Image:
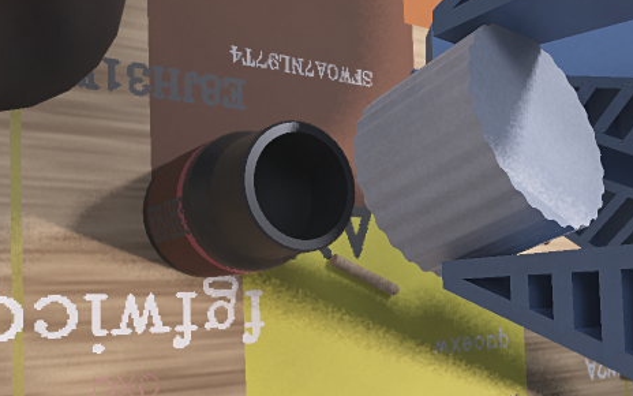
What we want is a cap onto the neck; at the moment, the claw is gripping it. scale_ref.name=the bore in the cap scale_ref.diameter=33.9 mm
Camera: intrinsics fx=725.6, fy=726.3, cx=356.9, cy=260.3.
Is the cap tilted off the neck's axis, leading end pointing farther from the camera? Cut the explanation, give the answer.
No
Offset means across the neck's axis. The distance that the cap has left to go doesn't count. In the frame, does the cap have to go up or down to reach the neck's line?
It has to go up in the frame.
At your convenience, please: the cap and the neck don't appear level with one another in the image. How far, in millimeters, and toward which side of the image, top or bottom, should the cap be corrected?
Toward the top, 6.7 mm
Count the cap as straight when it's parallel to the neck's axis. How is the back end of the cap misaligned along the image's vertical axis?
Tilted up
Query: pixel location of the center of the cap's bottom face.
[426, 184]
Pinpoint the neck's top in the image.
[302, 185]
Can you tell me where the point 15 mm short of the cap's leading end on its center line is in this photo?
[487, 152]
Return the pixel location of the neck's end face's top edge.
[285, 123]
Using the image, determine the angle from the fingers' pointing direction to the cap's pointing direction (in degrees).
15
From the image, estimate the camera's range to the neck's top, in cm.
17.9 cm
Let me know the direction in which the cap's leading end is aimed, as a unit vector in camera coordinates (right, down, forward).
[-0.66, 0.32, 0.68]
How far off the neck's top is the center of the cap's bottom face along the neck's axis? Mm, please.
45.6 mm
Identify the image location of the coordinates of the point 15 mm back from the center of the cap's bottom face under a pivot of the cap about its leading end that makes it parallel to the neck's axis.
[482, 171]
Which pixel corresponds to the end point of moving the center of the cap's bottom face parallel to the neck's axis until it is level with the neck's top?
[304, 214]
